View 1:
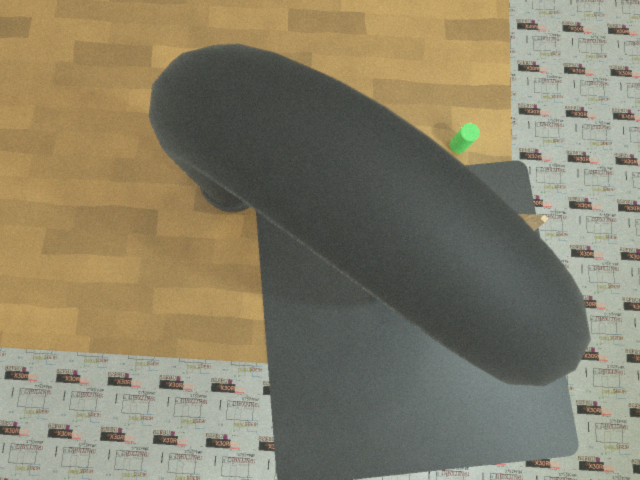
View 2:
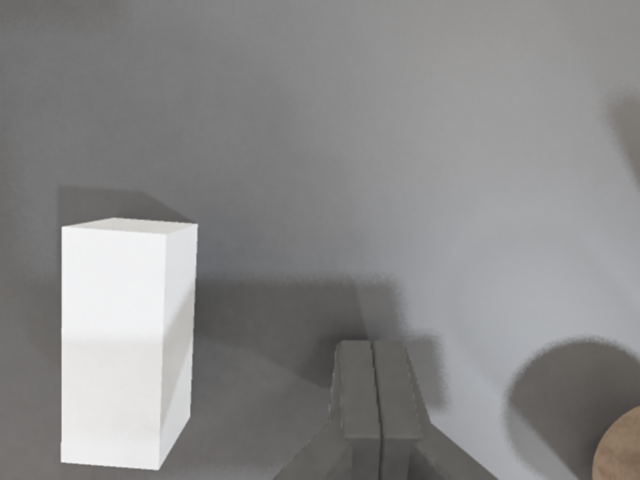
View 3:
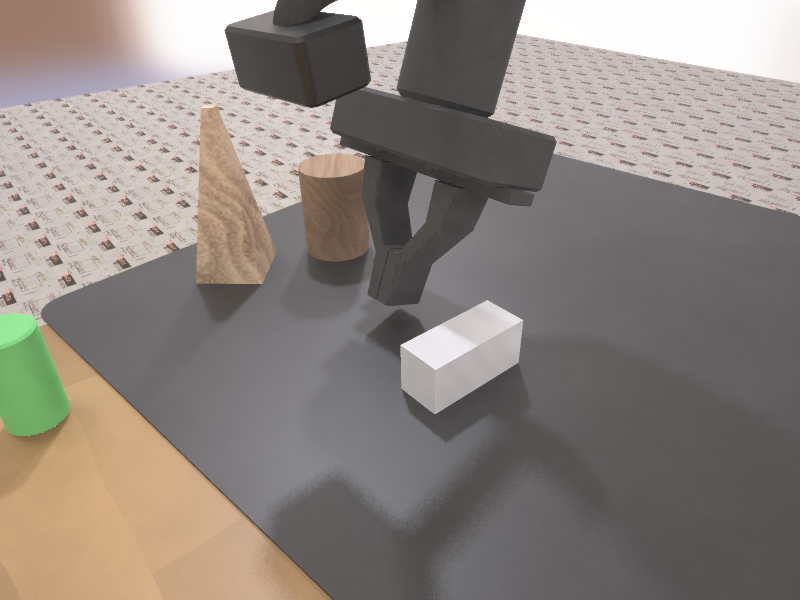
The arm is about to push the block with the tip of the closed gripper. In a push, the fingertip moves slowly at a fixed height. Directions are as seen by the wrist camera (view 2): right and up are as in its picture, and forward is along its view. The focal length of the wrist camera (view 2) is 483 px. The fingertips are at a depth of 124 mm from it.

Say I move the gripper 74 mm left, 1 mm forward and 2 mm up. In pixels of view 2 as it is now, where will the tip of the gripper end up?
(84, 368)

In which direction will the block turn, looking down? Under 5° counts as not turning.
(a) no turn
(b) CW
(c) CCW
b

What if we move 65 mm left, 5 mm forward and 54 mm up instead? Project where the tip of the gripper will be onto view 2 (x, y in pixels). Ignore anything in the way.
(125, 171)

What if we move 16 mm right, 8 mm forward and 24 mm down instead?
(424, 460)
